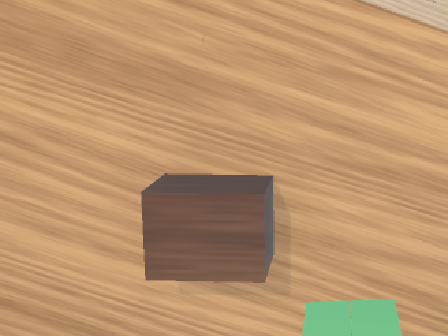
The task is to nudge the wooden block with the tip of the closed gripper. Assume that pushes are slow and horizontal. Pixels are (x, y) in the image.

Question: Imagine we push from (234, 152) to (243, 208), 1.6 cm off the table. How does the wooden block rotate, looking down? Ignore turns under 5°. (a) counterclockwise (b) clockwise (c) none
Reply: b

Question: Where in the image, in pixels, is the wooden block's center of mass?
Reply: (212, 225)

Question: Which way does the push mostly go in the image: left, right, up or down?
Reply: down
